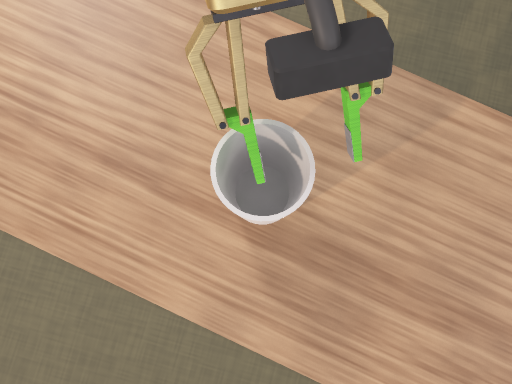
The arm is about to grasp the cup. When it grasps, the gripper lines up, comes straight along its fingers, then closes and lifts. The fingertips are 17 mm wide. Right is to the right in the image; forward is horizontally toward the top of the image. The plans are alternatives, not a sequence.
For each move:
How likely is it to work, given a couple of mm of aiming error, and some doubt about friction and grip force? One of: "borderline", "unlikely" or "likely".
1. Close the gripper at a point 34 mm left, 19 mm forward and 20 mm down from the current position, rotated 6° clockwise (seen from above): unlikely
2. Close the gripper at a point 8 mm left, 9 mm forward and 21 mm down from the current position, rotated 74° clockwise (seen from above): borderline
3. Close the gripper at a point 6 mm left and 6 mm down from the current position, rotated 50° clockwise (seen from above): unlikely
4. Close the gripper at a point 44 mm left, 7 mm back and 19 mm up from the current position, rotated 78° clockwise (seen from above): unlikely
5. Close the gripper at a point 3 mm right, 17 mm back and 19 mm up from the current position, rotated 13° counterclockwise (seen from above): unlikely
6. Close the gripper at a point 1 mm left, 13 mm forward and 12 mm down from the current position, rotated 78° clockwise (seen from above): unlikely
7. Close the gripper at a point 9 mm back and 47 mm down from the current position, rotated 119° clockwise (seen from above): unlikely
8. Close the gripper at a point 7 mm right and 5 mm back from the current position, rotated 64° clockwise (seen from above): unlikely
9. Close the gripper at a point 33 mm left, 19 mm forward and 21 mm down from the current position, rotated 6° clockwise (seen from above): unlikely
